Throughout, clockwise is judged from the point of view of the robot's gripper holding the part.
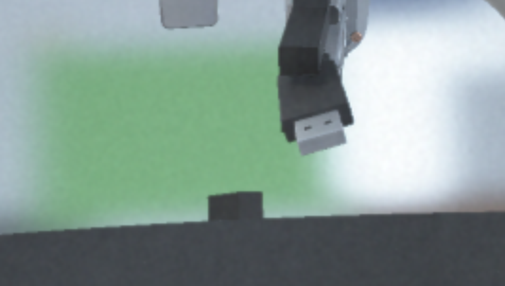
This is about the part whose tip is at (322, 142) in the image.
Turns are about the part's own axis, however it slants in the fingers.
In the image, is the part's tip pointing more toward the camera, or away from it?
Toward
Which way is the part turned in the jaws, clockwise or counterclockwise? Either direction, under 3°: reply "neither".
Clockwise
